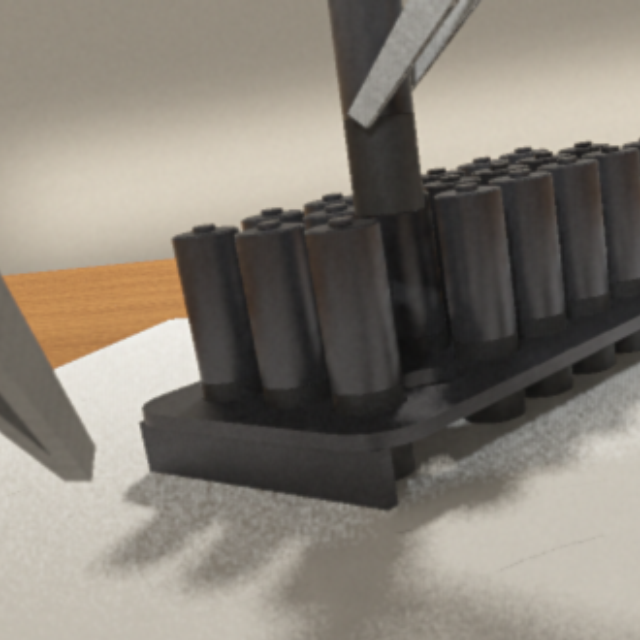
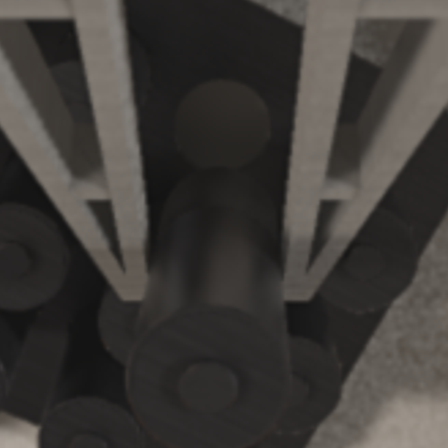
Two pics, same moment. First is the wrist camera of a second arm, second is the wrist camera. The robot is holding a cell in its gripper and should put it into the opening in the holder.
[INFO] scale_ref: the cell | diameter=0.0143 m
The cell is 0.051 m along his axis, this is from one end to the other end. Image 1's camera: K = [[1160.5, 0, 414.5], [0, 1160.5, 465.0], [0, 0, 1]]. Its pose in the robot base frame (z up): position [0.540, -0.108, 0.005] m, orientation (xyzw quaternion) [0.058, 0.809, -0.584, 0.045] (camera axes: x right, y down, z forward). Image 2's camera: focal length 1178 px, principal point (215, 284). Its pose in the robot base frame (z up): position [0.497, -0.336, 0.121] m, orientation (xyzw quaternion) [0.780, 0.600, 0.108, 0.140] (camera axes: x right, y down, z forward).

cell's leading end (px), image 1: (390, 212)
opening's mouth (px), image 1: (432, 376)
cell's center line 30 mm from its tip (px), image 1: (371, 55)
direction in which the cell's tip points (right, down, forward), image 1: [0.11, 0.95, 0.30]
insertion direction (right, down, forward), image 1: [0.14, 0.94, 0.31]
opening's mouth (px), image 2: (222, 128)
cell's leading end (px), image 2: (219, 221)
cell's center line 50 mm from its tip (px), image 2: (208, 383)
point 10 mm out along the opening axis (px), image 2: (222, 144)
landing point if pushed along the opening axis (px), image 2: (218, 154)
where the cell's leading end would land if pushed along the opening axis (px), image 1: (414, 377)
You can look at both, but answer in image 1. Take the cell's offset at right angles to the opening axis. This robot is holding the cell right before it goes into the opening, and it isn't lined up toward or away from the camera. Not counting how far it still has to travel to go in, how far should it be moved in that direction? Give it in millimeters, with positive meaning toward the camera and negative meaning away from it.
+1 mm
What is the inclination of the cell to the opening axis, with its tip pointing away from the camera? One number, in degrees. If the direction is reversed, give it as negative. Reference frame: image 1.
-1
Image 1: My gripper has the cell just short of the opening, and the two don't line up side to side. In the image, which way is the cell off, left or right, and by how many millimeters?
Left, 4 mm
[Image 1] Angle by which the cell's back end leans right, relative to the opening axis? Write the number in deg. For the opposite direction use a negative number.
2
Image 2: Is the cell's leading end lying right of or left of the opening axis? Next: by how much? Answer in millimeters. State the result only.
left, 1 mm
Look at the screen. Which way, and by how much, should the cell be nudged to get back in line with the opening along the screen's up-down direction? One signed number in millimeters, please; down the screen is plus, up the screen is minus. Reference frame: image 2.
-4 mm
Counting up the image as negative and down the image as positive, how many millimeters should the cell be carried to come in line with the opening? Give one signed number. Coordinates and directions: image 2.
-4 mm
